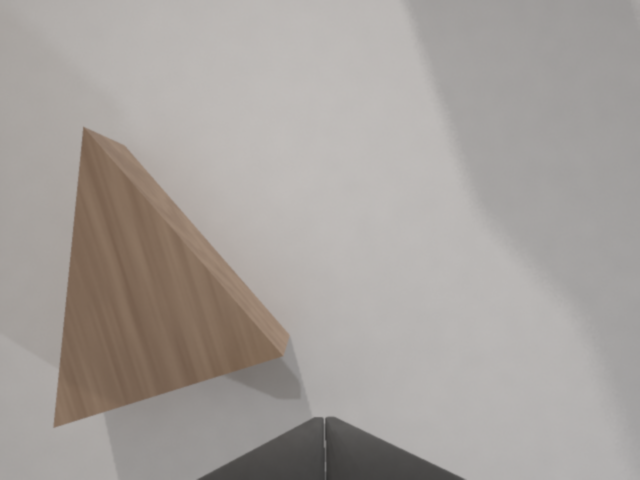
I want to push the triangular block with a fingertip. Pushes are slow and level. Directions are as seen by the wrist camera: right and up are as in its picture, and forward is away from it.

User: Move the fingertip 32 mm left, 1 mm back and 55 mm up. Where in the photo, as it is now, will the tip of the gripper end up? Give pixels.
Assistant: (225, 253)

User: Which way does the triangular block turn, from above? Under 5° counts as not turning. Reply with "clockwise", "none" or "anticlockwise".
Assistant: anticlockwise
